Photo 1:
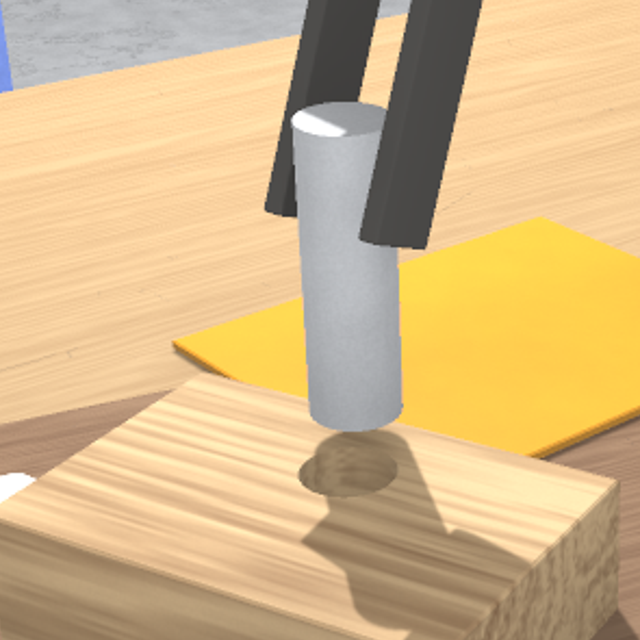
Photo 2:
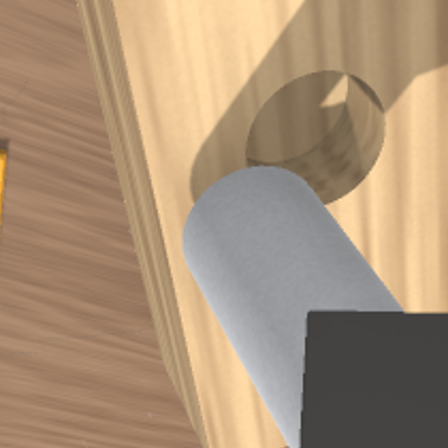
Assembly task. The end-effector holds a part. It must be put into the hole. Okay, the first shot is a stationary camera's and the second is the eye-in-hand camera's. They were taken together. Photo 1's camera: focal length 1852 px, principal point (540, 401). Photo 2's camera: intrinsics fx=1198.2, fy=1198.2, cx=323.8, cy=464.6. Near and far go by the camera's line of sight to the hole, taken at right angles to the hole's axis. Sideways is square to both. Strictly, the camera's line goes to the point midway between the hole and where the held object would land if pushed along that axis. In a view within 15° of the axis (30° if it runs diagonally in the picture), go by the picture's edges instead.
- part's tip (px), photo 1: (356, 408)
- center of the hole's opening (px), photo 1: (348, 471)
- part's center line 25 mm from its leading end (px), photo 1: (351, 306)
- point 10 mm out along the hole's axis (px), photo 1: (345, 431)
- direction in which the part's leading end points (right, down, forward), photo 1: [-0.01, 0.88, 0.48]
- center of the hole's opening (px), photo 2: (316, 142)
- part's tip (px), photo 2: (252, 232)
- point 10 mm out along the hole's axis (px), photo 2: (343, 177)
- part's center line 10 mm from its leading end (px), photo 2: (277, 270)
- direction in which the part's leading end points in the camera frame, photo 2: [-0.37, -0.64, 0.68]
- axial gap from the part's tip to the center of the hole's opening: 7.6 mm
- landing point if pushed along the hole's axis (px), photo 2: (235, 205)
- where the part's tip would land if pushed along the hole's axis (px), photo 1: (358, 438)
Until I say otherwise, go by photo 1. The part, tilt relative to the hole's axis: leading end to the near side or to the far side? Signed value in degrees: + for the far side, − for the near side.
1
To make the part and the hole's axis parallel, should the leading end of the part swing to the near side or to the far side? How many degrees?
1° to the near side
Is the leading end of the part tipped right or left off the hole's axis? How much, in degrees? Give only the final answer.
1° left
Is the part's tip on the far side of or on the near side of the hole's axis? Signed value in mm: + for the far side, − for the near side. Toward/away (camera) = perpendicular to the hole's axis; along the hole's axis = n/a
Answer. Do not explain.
14.5
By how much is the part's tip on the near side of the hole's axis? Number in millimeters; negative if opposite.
-14.5
